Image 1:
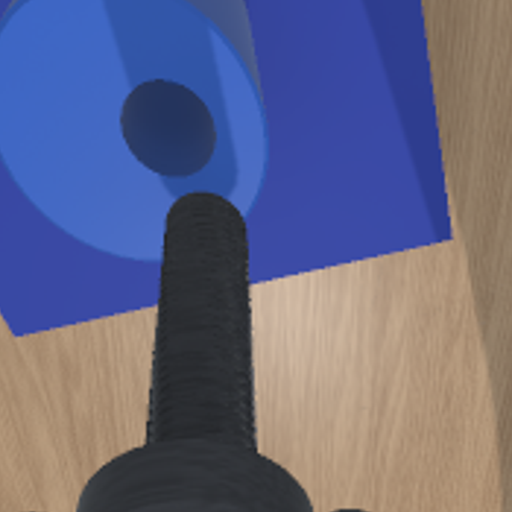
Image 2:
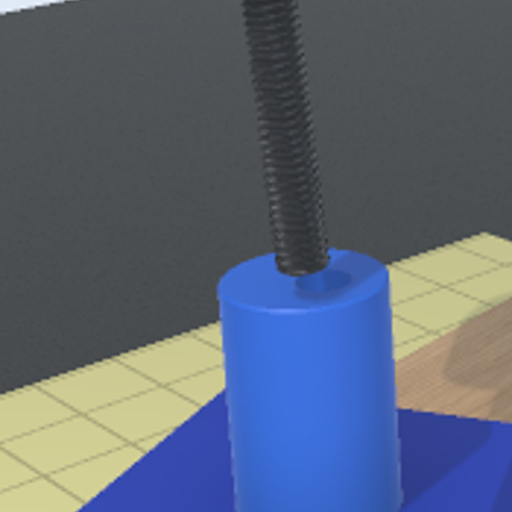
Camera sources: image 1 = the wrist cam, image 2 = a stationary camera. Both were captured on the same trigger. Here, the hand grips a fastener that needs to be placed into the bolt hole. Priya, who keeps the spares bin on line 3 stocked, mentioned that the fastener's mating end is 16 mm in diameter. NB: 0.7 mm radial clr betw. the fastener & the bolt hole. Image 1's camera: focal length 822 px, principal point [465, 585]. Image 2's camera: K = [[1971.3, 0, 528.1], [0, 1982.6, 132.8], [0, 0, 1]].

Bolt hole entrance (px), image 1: [169, 130]
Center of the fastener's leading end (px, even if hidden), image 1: [207, 229]
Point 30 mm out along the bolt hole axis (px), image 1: [165, 192]
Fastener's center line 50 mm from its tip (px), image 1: [203, 379]
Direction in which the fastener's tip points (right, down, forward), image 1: [-0.19, -0.75, 0.63]
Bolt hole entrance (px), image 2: [323, 280]
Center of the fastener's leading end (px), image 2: [303, 266]
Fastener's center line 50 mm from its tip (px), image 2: [282, 99]
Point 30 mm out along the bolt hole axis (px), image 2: [317, 183]
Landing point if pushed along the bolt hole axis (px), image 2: [305, 300]
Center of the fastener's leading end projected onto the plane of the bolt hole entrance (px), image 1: [206, 207]
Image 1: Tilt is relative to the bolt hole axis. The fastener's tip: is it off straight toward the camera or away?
Toward, by 3°.
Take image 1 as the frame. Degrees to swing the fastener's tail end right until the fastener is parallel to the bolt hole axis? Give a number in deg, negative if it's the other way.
1
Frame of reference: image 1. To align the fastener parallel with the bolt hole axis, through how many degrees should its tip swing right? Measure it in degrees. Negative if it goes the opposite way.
-1
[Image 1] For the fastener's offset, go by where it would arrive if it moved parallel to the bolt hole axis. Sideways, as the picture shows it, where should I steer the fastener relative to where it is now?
Further left
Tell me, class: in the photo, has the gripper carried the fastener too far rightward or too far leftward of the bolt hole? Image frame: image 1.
It has carried it too far rightward.
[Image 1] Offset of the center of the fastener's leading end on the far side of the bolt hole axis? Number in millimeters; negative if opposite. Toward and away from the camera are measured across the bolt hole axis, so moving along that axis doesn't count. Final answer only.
13.8
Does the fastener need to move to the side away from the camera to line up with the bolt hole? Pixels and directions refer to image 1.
No
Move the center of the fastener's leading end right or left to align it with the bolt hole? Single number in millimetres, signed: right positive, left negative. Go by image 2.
5.6
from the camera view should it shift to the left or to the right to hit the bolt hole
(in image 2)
to the right
